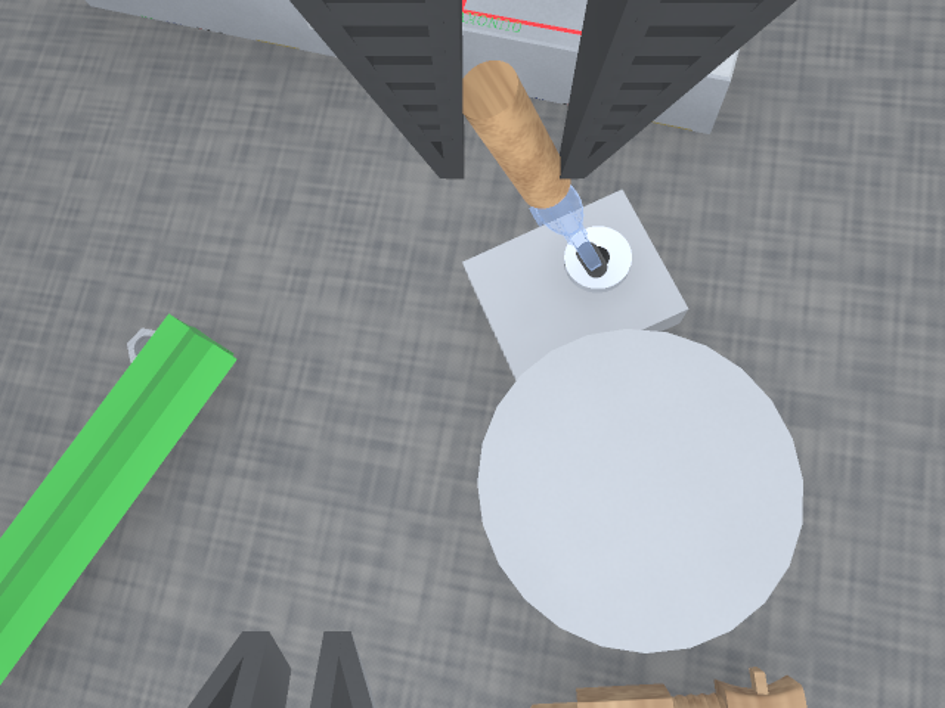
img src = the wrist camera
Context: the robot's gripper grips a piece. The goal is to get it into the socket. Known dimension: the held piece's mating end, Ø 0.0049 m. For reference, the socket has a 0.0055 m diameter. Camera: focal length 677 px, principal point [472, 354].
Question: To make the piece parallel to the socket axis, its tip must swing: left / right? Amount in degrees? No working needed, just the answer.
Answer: left, 14 deg
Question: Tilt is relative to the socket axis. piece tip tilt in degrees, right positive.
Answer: 14
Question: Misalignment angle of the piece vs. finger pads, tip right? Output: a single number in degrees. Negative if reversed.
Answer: 22
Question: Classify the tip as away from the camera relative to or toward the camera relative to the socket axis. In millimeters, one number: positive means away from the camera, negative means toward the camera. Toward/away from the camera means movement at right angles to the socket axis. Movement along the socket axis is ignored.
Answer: -3.1
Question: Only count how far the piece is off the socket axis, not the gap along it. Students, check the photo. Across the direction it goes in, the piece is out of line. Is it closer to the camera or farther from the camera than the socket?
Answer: Closer
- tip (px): [597, 268]
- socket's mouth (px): [597, 257]
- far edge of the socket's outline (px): [599, 246]
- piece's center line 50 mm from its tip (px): [534, 167]
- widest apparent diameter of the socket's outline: 24 px
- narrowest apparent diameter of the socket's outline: 22 px
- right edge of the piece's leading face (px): [607, 268]
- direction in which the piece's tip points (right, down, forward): [0.37, 0.22, 0.90]
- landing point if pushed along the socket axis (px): [596, 269]
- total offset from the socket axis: 3.1 mm
